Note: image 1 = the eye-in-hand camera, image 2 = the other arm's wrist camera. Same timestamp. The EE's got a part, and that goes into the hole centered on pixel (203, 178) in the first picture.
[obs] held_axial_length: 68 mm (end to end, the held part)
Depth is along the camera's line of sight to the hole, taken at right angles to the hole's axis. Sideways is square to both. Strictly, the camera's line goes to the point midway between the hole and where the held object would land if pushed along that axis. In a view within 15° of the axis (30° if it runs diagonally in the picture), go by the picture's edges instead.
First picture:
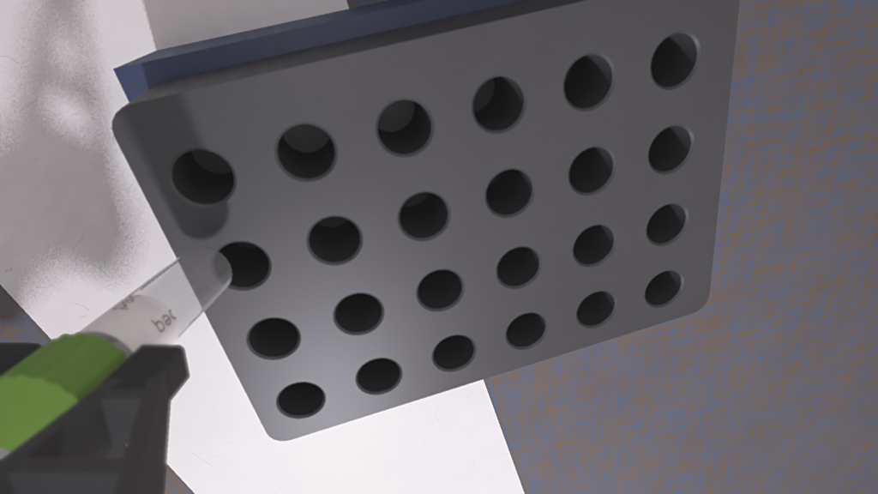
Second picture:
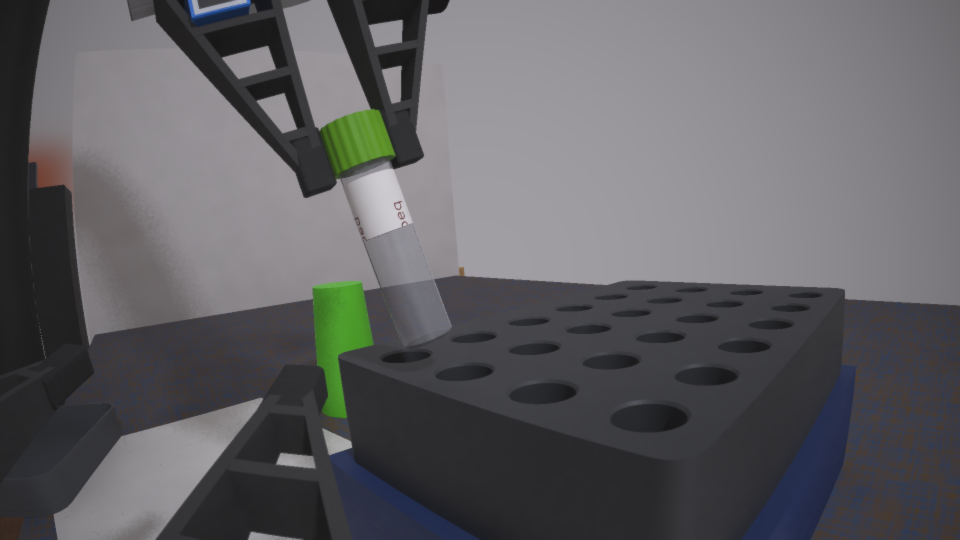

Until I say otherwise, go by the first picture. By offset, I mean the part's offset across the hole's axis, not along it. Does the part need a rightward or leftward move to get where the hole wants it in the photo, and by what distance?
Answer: Leftward, 11 mm

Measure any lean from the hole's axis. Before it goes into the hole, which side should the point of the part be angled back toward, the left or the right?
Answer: It should be angled back toward the left.

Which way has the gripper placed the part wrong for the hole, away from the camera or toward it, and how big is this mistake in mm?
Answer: Away from the camera, 22 mm.

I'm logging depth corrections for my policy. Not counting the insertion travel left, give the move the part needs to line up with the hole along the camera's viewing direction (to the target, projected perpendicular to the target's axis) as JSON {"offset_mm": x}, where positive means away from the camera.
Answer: {"offset_mm": -22}
